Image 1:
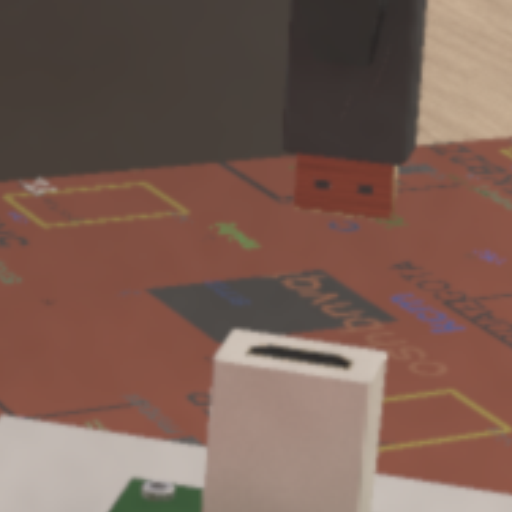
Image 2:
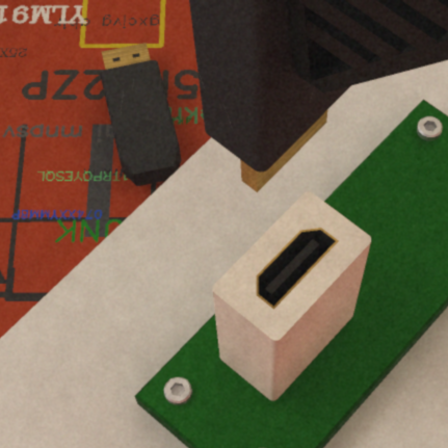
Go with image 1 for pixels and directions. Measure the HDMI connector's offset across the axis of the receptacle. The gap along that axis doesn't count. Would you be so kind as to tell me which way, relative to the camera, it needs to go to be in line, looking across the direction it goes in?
Toward the camera
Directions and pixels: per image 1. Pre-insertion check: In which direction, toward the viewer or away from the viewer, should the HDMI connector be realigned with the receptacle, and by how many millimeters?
Toward the viewer, 5 mm
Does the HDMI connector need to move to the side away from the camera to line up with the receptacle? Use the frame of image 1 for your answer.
No
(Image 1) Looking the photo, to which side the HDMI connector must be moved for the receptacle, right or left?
Left
